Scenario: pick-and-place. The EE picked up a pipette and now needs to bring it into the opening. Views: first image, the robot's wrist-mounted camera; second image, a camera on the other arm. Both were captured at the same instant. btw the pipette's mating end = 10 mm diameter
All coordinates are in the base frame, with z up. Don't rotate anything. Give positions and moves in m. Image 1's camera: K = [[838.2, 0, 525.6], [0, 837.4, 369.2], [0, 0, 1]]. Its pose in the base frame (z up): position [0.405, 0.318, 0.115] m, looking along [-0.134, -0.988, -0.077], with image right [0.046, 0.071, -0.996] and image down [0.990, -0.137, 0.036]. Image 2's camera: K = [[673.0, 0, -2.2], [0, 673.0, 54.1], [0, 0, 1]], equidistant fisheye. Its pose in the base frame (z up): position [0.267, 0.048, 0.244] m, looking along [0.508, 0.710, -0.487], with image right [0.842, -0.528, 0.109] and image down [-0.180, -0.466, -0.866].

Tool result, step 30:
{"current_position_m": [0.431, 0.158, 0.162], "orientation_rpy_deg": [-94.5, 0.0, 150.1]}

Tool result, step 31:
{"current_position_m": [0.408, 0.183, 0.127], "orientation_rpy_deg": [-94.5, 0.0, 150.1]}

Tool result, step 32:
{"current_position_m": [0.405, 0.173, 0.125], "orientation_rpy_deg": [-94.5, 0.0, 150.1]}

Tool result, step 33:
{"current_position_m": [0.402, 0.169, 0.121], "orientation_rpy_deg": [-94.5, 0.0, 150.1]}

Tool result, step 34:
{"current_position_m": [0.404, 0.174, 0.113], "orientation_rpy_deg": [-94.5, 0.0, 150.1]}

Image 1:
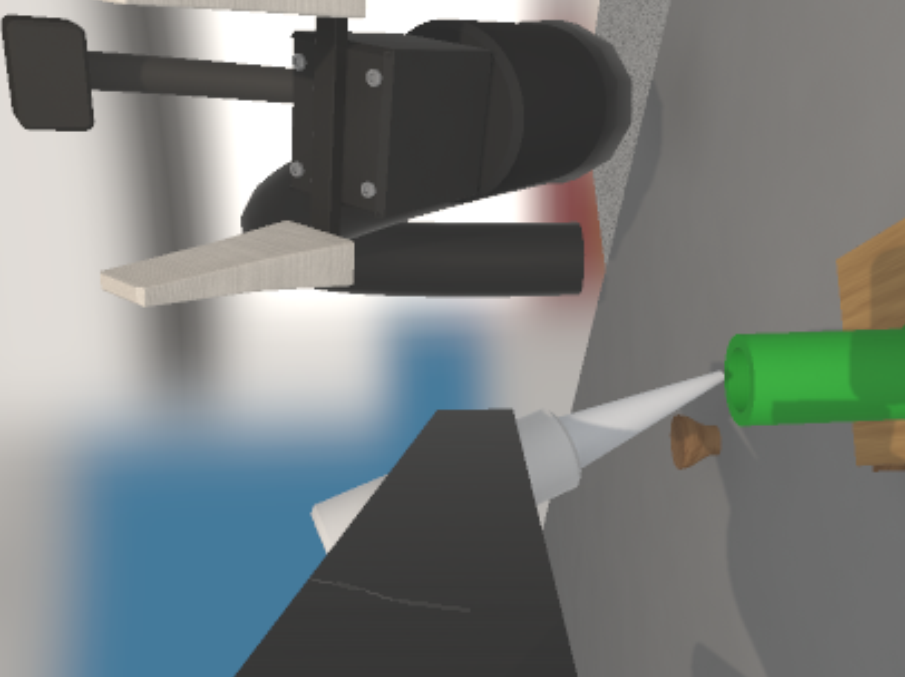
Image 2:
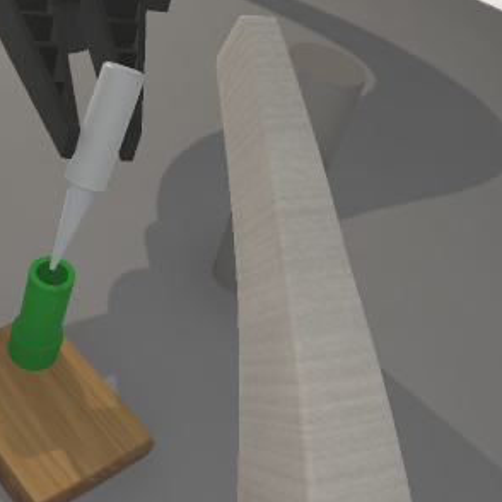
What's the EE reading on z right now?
0.113 m
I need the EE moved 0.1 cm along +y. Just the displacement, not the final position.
[0.000, 0.001, 0.000]
